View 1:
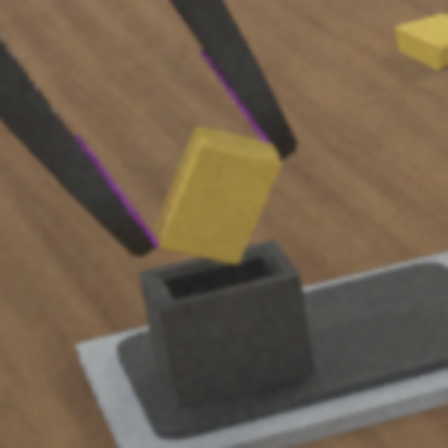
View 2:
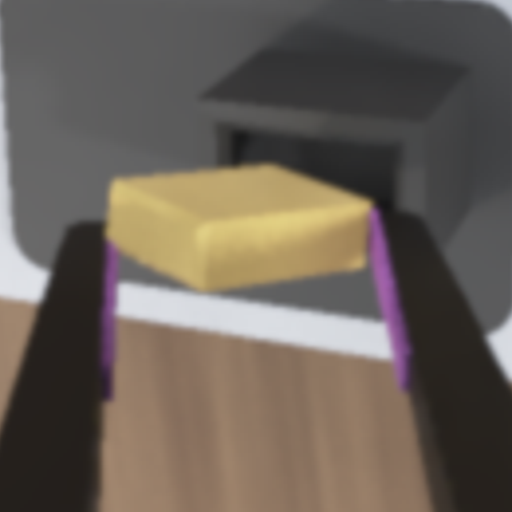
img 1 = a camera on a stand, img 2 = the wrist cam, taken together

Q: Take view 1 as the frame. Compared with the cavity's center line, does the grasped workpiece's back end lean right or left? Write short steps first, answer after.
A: Tip at (194, 249)
20 mm back along its center line: (228, 168)
If it were straight, that would be at (179, 160)
The difference has a component of 47.6 px right
At about 5.03 px/mm, that's 47.6 / 5.03 = 9.5 mm
Its back end leans asin(9.5 / 20) = 28° that way, so its tip points left
So: right
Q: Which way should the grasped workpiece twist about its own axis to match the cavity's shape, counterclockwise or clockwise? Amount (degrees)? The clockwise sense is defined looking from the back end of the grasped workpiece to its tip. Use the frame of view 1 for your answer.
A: 3° counterclockwise
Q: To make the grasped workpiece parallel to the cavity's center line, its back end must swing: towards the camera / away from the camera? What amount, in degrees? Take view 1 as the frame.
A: 7° away
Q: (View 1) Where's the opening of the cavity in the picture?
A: (218, 273)
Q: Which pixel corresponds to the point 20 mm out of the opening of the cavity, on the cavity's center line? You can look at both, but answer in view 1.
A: (203, 186)
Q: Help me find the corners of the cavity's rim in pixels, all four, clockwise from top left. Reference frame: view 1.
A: (161, 274), (261, 250), (276, 272), (174, 297)
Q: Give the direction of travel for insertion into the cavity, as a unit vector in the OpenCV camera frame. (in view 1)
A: [0.08, 0.90, 0.43]
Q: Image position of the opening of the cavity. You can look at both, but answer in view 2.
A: (308, 188)
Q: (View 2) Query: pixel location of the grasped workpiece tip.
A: (321, 214)
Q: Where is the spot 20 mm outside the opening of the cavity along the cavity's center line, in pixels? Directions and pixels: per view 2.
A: (249, 250)
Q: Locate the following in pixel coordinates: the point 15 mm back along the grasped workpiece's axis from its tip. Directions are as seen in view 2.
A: (228, 225)
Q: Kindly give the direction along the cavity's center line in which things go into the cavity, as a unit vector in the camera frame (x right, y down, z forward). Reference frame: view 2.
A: [0.39, -0.25, 0.89]
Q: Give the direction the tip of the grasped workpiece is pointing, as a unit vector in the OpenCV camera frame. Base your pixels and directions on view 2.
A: [0.76, 0.00, 0.65]
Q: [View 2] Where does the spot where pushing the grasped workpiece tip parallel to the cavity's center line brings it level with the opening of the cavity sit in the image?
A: (338, 194)
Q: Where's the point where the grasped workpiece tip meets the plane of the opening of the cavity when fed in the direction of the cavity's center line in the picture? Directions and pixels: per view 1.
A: (199, 277)
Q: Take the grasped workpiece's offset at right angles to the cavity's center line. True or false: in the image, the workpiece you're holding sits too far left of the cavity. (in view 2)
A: False
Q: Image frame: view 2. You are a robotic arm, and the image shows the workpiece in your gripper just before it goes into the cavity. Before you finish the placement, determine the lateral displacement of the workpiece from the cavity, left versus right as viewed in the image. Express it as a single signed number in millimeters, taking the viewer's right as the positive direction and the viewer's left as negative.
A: +4.0 mm
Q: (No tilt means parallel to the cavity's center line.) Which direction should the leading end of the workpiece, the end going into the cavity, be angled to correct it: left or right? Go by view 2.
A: left
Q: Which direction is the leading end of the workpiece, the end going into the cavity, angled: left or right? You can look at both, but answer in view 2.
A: right
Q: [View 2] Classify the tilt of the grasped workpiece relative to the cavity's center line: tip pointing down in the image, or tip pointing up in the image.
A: down
